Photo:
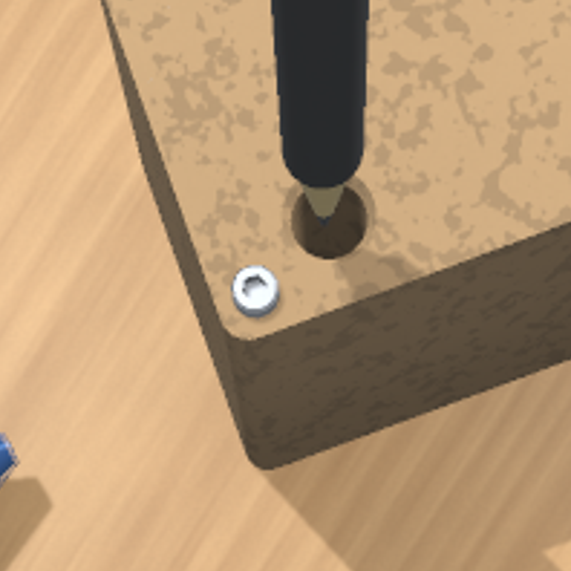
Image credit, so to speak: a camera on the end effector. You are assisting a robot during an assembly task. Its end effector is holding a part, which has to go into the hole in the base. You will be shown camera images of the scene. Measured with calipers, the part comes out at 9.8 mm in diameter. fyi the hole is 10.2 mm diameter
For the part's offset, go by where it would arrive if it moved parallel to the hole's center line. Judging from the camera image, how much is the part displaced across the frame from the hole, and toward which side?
1 mm toward the left
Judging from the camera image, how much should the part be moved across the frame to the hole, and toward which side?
1 mm toward the right
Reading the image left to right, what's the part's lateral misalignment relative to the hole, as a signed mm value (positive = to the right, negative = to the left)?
-1 mm
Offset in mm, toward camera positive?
2 mm
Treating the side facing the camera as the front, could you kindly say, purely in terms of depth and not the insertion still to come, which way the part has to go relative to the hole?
Toward the back
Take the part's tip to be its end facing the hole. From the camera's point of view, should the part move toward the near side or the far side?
Toward the far side.
